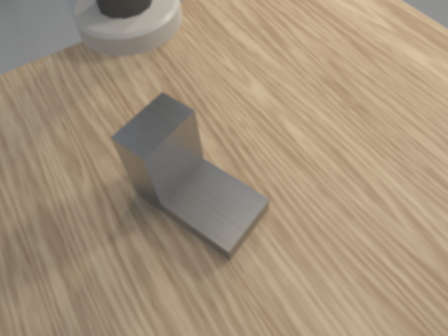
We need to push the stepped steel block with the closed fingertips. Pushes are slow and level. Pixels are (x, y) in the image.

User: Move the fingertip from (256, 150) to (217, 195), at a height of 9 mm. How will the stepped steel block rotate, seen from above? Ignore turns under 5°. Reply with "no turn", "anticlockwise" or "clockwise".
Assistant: clockwise
